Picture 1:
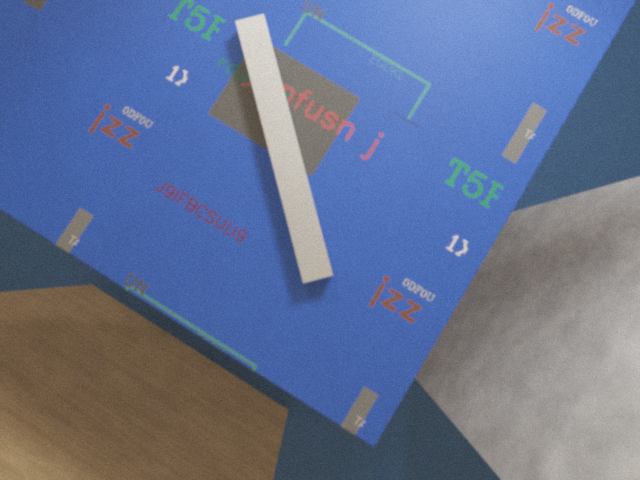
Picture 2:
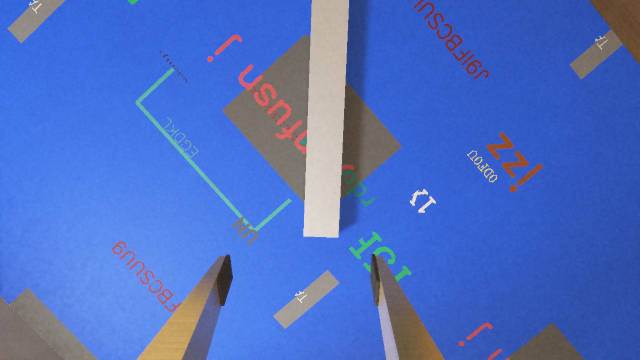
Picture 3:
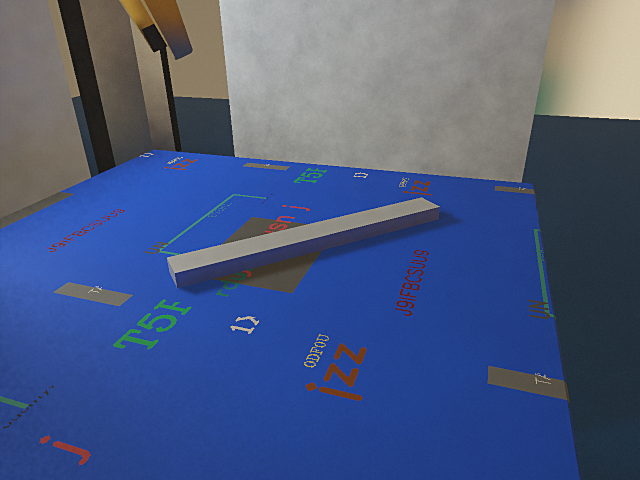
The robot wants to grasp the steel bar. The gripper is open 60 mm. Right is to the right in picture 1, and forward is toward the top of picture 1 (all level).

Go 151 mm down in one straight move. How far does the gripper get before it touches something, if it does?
All the way
